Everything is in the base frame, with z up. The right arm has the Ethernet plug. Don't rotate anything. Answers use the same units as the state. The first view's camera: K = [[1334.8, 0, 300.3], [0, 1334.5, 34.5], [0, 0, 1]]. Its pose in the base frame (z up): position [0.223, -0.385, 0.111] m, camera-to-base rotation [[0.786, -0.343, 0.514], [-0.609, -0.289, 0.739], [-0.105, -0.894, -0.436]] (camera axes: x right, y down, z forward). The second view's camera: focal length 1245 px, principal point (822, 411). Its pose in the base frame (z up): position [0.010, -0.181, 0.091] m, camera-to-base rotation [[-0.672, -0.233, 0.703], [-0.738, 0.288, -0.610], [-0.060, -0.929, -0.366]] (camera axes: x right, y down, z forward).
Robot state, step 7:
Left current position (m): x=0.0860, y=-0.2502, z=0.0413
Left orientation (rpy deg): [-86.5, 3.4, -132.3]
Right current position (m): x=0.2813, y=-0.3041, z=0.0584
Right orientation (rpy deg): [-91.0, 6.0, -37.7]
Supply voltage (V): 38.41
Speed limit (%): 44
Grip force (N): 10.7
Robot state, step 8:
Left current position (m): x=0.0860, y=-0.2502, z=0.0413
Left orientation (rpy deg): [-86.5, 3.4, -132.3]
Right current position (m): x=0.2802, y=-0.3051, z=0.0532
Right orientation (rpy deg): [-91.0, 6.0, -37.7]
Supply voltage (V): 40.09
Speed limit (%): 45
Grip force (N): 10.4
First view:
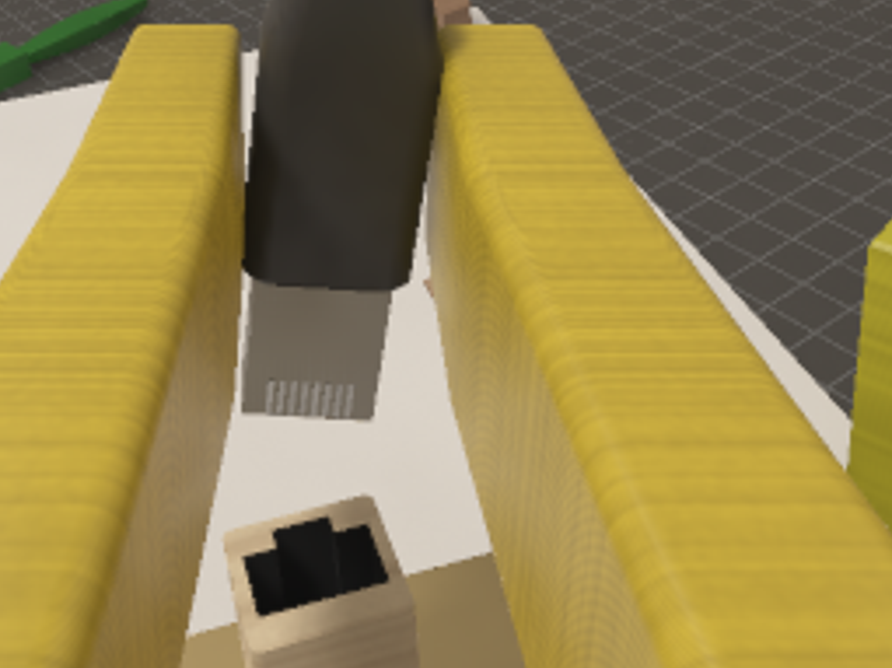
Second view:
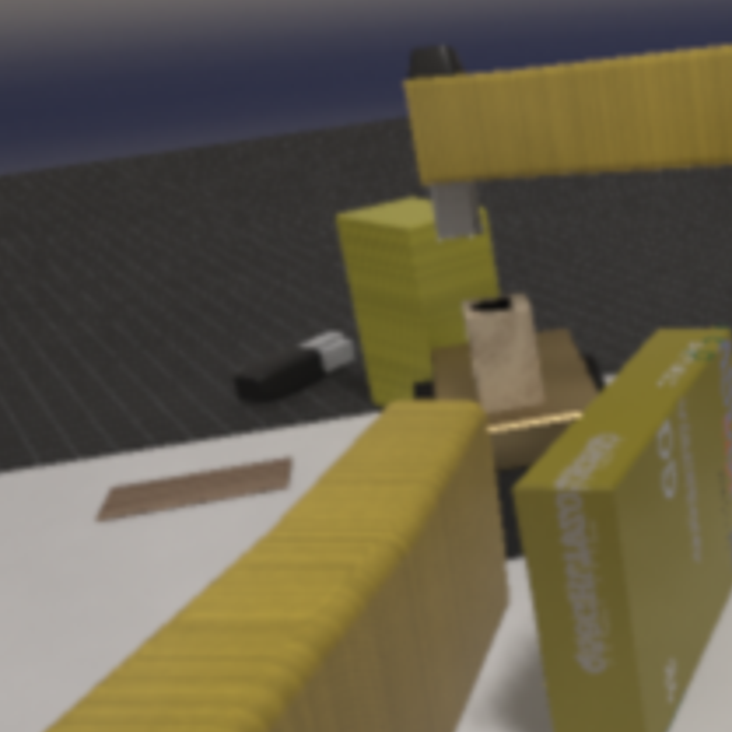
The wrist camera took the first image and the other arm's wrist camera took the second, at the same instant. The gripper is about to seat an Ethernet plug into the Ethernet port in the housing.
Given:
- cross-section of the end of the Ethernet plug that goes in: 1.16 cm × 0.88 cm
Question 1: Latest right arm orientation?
[-91.0, 6.0, -37.7]
